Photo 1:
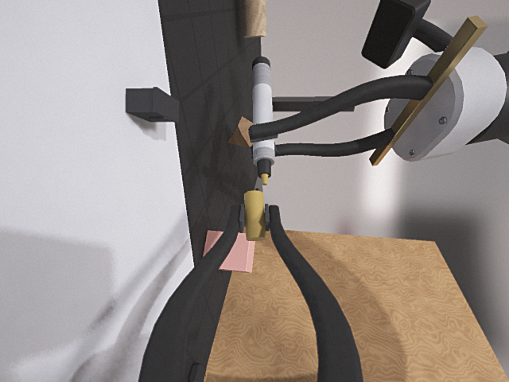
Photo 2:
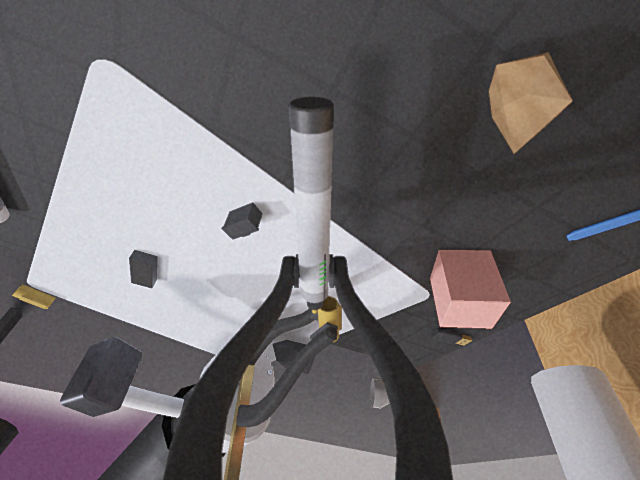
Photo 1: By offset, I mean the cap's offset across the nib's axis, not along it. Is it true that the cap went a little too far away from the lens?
Yes
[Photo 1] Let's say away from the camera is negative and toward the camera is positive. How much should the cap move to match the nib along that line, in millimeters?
+8 mm
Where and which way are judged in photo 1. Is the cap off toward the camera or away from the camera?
away from the camera
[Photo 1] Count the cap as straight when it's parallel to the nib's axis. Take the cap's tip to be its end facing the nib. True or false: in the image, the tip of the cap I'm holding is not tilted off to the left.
False
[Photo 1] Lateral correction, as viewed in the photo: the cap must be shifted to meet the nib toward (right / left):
Right
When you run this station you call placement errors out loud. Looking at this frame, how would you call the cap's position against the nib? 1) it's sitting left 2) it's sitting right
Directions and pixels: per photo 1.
1
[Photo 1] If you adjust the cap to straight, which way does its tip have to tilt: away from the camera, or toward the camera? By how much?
Away from the camera, 3 degrees
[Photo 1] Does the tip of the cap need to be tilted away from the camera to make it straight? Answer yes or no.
yes
